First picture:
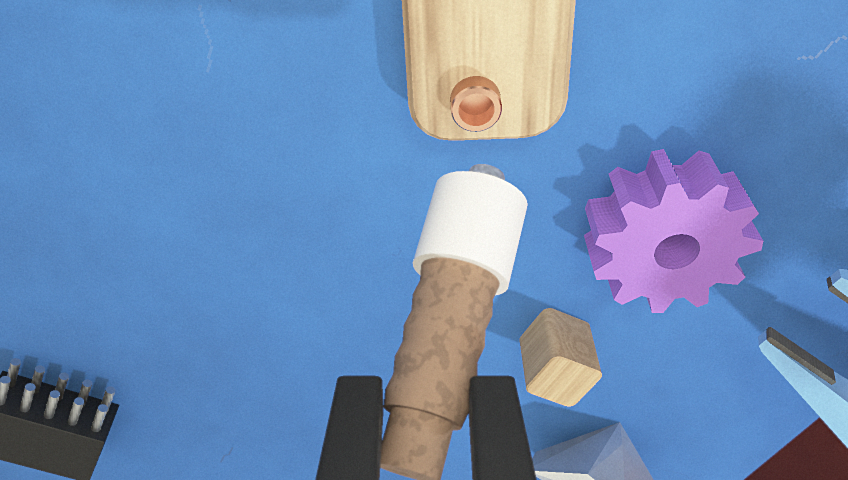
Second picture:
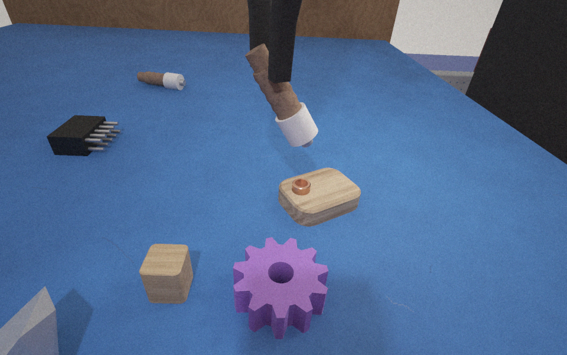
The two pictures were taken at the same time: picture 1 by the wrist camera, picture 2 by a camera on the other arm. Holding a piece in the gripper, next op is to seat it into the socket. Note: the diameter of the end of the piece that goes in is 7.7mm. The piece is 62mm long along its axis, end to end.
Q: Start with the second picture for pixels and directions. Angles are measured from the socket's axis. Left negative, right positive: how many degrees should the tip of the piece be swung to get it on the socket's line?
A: -32°

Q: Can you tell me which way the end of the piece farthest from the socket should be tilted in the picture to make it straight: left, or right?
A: Right

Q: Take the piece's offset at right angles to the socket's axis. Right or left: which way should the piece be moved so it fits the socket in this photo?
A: left
